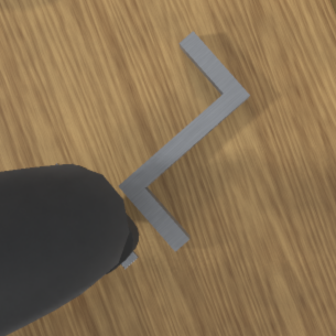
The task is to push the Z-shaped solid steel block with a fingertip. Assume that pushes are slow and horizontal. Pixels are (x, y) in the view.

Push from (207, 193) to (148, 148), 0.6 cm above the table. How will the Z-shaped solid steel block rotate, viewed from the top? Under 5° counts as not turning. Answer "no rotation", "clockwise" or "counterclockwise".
clockwise
